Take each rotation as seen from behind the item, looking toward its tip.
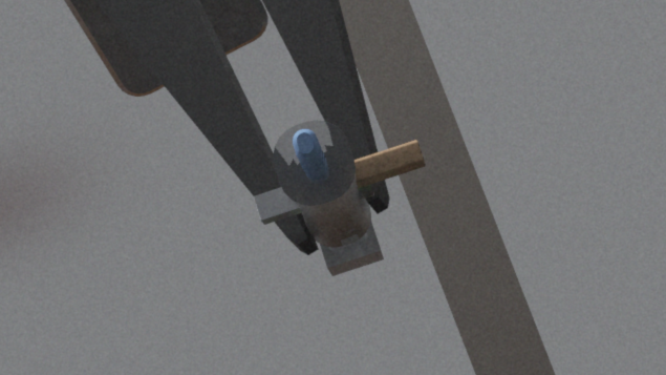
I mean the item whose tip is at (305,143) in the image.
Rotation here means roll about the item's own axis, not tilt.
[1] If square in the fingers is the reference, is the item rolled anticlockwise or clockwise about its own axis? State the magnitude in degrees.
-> 11 degrees anticlockwise
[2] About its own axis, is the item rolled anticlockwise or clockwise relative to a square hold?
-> Anticlockwise
